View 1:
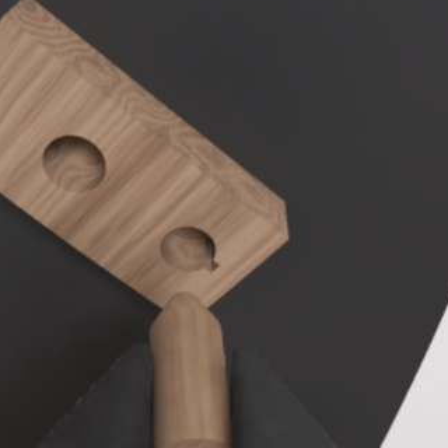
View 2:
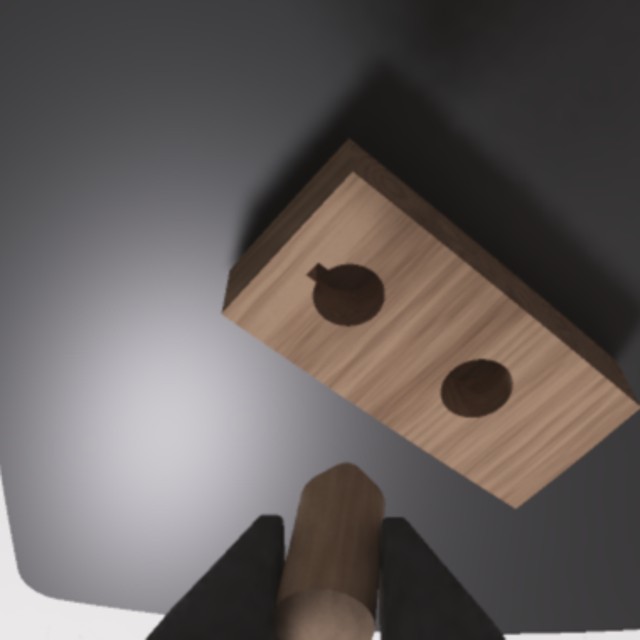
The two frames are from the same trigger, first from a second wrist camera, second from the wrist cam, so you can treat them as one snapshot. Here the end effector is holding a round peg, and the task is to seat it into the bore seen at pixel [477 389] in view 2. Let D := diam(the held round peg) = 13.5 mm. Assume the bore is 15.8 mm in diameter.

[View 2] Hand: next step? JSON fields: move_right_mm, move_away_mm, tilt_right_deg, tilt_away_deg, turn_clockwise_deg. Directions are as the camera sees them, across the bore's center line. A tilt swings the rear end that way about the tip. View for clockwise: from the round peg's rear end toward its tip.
{"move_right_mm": 26.6, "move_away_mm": 15.2, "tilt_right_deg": 5, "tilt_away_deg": 10, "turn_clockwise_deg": 0}

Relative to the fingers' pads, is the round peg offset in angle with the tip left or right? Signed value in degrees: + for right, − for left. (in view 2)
5
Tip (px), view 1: (183, 300)
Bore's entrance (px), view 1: (73, 164)
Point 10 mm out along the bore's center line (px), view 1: (64, 185)
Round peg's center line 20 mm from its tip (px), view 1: (189, 383)
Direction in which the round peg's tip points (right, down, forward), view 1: [-0.06, -0.54, 0.84]
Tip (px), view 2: (346, 475)
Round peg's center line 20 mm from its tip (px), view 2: (335, 551)
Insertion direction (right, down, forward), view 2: [-0.02, -0.44, 0.90]
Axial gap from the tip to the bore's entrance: 36.1 mm
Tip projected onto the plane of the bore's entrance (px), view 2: (340, 353)
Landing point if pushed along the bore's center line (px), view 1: (194, 204)

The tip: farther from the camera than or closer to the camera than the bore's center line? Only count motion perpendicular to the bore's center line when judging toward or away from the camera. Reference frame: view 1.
Farther

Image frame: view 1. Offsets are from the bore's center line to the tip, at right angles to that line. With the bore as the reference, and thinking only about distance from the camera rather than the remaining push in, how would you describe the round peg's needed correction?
Closer to the camera
